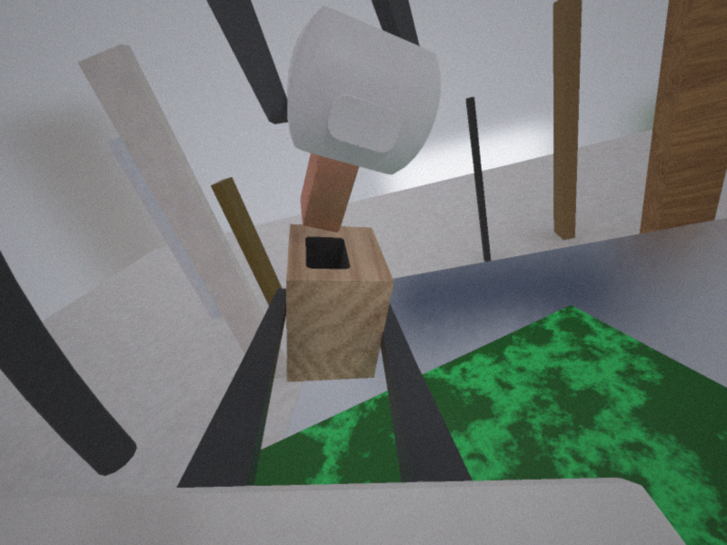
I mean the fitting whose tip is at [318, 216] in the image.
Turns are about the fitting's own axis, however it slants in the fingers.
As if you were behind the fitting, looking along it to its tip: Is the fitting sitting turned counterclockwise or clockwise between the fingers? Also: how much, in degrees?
Clockwise, 23°
